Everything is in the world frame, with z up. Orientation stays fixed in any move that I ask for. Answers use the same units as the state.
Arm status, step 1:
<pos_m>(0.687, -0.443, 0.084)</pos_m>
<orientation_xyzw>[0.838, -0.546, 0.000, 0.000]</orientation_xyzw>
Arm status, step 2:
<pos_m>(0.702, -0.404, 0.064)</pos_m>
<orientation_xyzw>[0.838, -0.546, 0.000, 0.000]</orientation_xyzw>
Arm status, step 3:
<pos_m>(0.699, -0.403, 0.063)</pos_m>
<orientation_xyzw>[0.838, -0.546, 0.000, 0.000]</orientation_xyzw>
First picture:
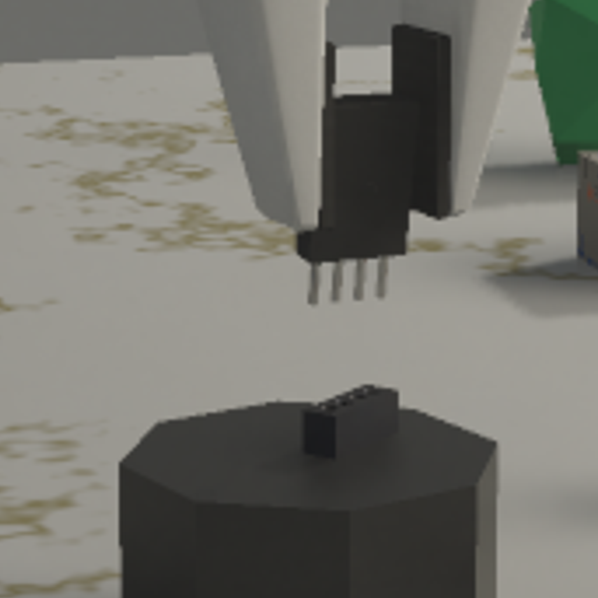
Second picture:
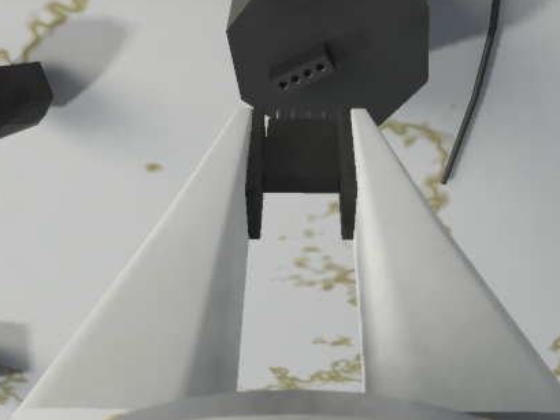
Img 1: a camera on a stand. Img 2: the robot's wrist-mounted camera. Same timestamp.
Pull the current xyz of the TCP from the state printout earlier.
(0.699, -0.403, 0.063)
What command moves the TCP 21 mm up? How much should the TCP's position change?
(0.000, 0.000, 0.021)
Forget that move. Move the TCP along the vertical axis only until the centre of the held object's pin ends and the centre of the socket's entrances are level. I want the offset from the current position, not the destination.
(0.000, 0.000, -0.014)
